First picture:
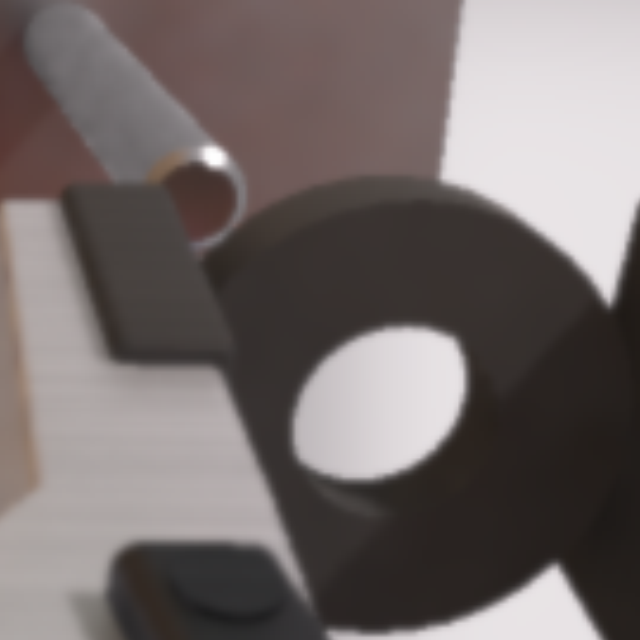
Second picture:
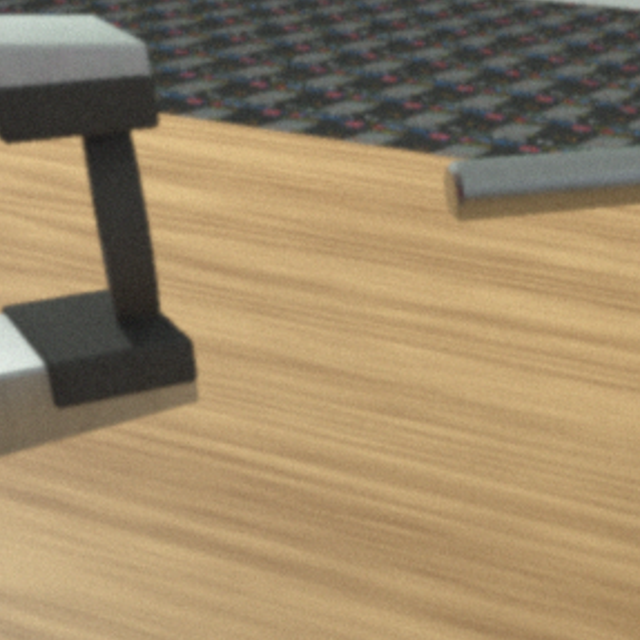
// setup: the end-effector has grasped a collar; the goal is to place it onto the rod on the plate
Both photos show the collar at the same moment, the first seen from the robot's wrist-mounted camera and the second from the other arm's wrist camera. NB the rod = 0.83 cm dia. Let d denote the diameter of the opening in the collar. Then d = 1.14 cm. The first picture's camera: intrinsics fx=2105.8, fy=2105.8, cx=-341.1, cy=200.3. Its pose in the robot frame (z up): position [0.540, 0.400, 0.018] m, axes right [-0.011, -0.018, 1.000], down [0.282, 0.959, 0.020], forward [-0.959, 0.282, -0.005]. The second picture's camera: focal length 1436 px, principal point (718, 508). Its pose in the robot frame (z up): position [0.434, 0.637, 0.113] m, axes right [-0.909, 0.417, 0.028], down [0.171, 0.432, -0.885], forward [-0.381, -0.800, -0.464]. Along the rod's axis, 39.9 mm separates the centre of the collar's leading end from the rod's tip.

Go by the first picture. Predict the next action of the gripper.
It's lined up and straight, so guide it straight on.

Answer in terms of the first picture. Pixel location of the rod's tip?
(195, 201)

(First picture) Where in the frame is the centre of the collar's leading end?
(366, 389)

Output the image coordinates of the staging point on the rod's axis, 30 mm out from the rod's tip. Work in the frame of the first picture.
(306, 336)

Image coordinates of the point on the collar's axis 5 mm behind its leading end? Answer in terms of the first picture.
(394, 421)

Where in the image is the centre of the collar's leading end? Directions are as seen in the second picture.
(142, 213)

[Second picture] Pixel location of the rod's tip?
(450, 192)

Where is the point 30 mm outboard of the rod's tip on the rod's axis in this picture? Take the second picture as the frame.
(224, 212)

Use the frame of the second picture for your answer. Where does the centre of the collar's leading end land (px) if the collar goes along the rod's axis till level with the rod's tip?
(449, 187)

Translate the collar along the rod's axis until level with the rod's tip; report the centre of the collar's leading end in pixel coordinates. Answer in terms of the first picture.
(204, 197)
